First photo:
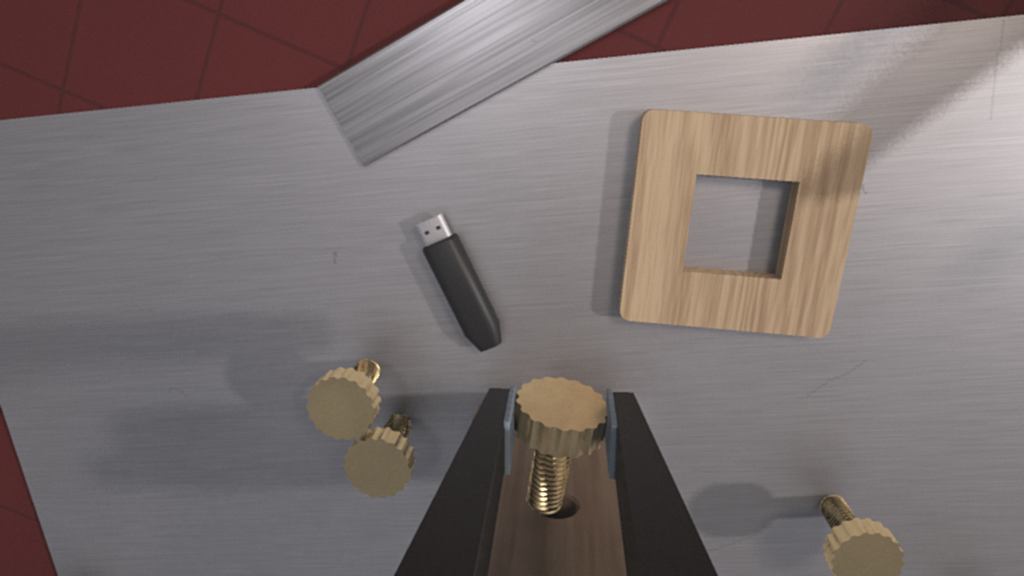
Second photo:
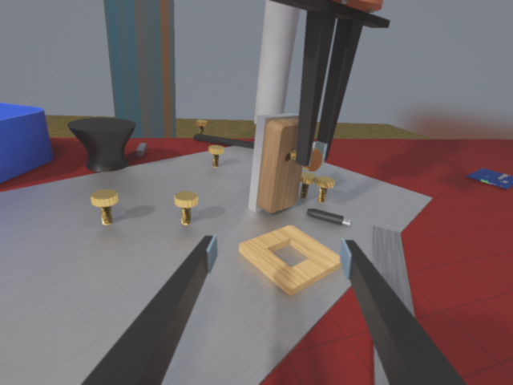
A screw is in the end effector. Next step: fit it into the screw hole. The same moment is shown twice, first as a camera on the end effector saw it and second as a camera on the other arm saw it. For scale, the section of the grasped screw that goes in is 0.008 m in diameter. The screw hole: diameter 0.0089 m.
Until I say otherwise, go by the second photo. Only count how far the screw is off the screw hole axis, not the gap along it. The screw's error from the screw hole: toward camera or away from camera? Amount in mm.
Away from camera, 1.7 mm.

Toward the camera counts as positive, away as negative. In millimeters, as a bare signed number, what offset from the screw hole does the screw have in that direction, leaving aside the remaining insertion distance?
-1.7

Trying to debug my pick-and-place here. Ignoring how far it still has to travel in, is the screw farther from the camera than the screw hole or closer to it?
Farther

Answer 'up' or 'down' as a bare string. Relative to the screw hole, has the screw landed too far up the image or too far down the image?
up

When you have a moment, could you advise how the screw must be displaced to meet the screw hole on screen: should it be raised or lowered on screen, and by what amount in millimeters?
Lowered, 3.9 mm

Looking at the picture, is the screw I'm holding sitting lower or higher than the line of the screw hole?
higher

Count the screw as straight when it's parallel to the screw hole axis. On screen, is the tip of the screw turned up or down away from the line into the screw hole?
down

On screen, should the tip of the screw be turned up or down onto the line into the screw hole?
up

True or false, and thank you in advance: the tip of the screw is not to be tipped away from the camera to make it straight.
True

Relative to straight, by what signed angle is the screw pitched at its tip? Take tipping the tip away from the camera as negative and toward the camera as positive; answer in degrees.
-10°
